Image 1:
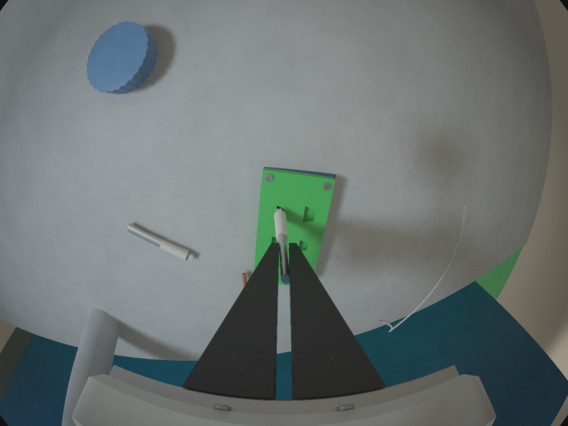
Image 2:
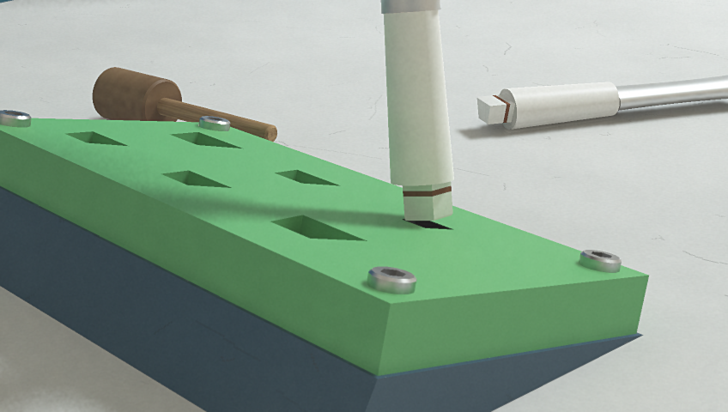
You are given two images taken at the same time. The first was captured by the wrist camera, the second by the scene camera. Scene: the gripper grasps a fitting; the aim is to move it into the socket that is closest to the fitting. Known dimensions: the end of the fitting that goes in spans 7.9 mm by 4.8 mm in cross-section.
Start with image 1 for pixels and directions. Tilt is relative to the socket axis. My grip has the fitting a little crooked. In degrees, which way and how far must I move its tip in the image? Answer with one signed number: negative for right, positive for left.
-9.0°
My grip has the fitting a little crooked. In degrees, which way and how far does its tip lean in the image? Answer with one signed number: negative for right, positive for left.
9.0°
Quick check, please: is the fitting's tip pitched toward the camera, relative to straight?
Yes
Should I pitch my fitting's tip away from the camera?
Yes.
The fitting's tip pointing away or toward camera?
toward
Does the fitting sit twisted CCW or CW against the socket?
It sits twisted 22.6° CCW.
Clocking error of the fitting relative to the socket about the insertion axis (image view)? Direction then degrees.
CCW 22.6 deg
